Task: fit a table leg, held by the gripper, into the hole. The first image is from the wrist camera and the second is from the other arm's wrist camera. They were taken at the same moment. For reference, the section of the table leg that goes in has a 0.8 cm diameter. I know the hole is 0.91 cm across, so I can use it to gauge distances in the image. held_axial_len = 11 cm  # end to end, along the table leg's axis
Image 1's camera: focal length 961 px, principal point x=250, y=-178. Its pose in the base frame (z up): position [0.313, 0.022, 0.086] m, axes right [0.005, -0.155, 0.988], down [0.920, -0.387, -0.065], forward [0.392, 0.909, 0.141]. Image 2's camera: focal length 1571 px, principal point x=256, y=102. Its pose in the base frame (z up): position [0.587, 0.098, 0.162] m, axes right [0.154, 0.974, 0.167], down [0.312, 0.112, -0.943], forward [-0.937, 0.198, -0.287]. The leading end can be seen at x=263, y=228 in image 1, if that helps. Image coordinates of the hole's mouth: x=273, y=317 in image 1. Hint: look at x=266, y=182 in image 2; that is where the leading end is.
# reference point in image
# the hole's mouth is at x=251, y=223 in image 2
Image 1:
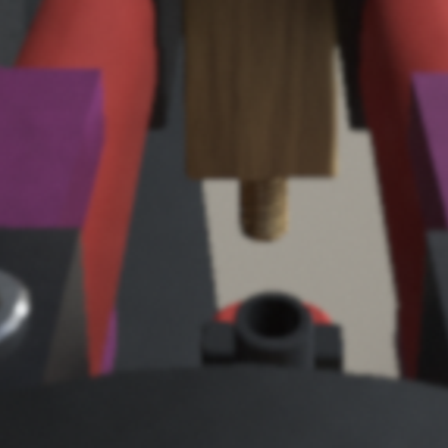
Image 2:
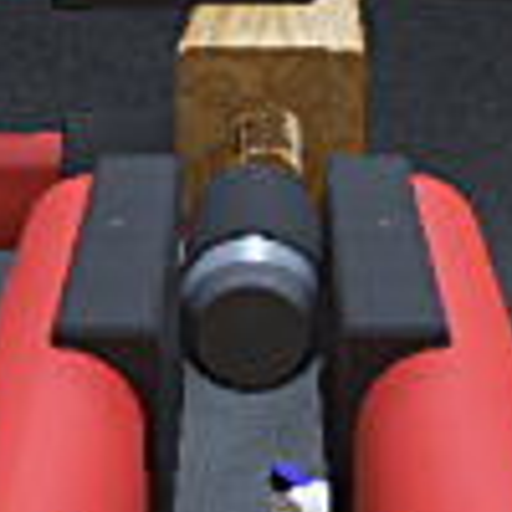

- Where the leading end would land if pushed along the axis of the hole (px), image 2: x=267, y=239

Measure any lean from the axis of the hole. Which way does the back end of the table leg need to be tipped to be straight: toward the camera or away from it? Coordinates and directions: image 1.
The back end needs to be tipped toward the camera.
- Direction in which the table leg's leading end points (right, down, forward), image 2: [-0.04, 0.30, -0.95]
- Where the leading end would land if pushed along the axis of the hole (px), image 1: x=263, y=310
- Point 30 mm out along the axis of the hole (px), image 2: x=252, y=122
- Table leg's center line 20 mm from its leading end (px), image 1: x=261, y=111

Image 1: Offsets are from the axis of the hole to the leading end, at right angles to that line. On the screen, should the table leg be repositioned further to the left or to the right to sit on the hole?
It should be repositioned further to the right.
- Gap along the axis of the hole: 15.3 mm

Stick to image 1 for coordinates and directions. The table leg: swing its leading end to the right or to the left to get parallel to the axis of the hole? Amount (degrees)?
1° left
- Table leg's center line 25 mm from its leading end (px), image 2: x=272, y=111

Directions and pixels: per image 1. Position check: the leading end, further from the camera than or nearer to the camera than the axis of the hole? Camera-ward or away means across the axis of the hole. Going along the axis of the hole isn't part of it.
Further

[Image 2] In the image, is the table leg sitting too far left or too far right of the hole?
Right

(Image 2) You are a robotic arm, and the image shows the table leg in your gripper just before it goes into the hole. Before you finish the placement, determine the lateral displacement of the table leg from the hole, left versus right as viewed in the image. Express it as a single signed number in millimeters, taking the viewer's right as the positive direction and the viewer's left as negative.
+1.5 mm
